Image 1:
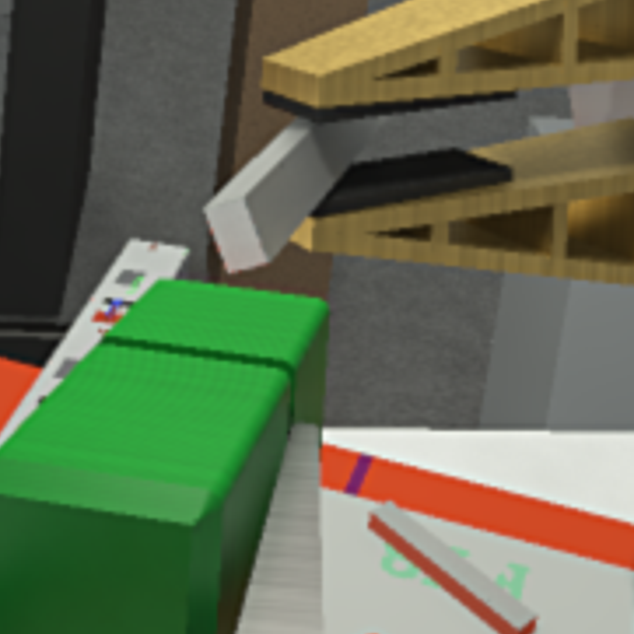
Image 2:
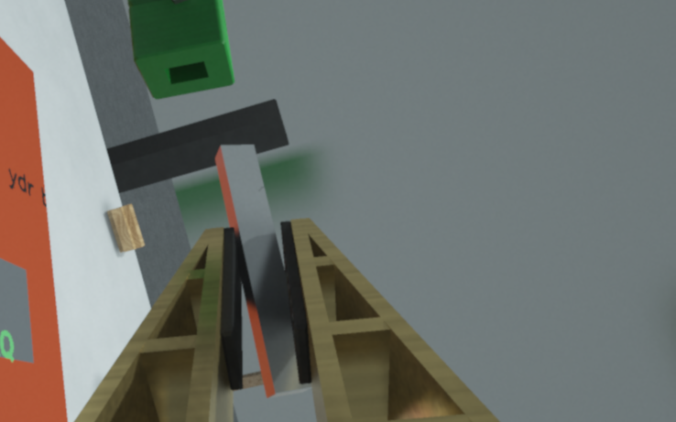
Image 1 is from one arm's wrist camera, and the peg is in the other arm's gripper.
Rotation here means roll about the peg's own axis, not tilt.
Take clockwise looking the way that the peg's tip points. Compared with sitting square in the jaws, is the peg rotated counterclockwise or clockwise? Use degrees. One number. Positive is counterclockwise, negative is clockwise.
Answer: -21.4

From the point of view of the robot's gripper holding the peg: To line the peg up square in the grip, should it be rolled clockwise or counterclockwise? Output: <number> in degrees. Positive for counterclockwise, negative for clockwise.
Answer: 21.4

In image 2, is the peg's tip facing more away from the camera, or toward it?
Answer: Away
